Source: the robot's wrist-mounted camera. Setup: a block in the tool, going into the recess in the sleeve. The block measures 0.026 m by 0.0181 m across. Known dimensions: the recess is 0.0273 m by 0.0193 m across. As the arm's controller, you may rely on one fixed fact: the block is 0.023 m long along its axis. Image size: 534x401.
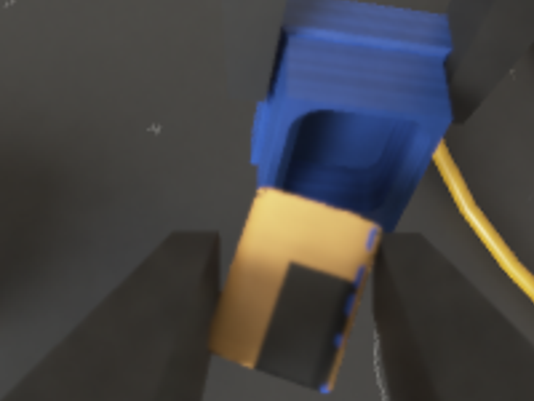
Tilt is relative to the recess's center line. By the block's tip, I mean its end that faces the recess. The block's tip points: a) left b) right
b
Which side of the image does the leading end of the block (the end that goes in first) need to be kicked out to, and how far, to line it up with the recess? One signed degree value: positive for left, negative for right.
20°
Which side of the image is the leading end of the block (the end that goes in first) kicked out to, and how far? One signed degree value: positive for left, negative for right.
-20°
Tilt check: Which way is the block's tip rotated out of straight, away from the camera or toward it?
The tip is rotated 24° toward the camera.
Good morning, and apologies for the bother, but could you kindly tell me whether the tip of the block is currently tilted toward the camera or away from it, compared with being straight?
Toward
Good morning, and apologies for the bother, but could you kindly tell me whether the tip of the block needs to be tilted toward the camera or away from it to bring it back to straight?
Away
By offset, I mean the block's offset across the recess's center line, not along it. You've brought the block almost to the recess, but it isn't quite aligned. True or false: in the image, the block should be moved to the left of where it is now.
False
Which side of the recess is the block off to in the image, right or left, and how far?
Left, 4.0 mm
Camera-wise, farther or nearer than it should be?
Nearer
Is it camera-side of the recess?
Yes.
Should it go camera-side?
No.
